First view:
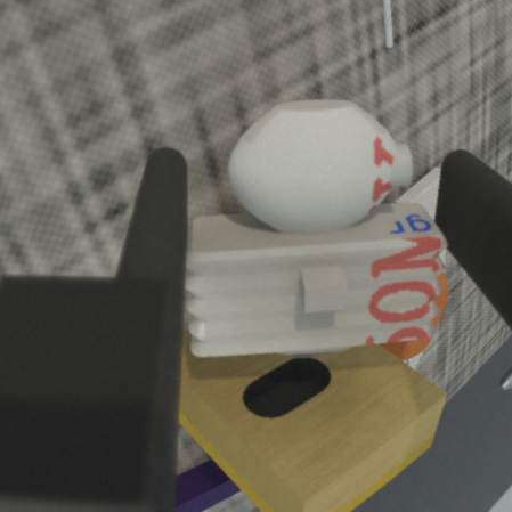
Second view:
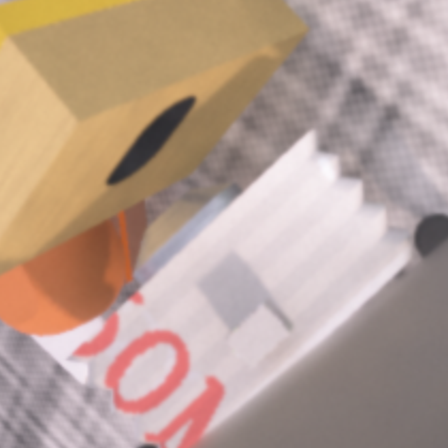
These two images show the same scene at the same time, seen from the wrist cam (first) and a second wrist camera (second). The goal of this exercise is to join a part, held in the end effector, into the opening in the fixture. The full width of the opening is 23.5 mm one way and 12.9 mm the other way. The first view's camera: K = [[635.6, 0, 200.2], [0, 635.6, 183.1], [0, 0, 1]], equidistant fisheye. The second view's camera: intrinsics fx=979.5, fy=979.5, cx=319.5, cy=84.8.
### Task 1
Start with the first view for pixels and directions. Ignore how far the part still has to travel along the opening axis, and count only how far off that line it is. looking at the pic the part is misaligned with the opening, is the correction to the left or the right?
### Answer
to the left
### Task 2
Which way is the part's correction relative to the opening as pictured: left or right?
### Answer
Left
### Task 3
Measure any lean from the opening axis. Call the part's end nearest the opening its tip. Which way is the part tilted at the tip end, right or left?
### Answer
Right
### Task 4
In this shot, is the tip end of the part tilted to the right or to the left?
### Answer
It's tilted to the right.
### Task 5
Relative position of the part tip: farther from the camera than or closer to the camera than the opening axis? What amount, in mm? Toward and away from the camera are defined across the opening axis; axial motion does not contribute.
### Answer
2.5 mm farther
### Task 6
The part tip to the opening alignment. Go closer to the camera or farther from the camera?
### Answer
closer
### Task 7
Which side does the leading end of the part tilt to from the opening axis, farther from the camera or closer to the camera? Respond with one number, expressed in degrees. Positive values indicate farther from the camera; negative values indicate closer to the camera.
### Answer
-5
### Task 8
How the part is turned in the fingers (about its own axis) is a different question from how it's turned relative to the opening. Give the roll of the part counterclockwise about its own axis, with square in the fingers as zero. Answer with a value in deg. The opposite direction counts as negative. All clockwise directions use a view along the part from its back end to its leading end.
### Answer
0
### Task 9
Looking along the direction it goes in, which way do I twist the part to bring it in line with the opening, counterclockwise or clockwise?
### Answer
Twist it 35° counterclockwise.
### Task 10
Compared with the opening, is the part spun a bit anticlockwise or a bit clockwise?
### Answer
clockwise
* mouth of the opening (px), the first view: (287, 386)
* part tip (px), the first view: (311, 349)
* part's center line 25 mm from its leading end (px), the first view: (314, 256)
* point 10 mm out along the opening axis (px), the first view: (289, 357)
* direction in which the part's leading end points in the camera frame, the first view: [0.07, 0.91, 0.41]
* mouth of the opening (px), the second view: (151, 141)
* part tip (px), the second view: (168, 210)
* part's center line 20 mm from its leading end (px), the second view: (249, 301)
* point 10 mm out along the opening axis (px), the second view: (189, 186)
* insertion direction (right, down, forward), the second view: [-0.66, -0.73, 0.19]
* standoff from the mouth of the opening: 10.4 mm
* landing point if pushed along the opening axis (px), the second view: (129, 164)
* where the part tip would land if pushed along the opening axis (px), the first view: (309, 379)
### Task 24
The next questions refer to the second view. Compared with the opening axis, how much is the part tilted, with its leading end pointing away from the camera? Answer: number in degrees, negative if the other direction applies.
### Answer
-5
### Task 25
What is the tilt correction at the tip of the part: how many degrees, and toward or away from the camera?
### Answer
5° away from the camera
